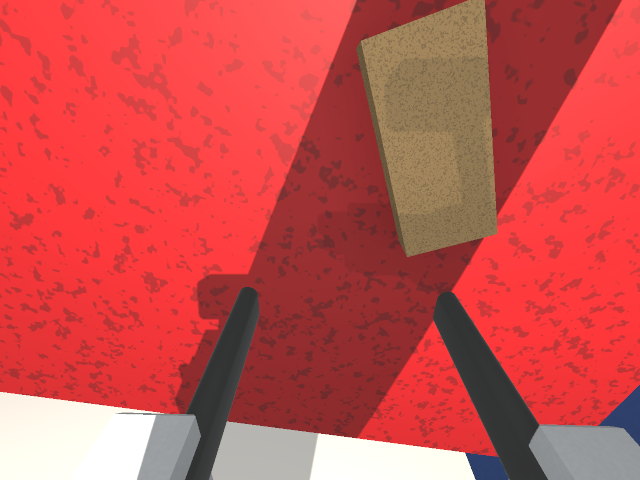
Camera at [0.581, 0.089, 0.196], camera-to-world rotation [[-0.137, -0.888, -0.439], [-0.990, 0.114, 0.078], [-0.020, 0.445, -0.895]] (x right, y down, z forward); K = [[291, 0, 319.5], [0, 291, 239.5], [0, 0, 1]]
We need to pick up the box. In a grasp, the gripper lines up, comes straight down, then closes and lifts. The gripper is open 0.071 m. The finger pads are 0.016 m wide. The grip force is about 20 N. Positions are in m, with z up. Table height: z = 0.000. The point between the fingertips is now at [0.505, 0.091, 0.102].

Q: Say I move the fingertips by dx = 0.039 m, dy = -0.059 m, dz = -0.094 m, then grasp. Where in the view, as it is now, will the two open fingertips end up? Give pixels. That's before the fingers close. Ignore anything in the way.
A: [368, 146] and [482, 148]

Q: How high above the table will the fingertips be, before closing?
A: 0.008 m

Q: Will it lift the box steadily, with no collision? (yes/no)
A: yes
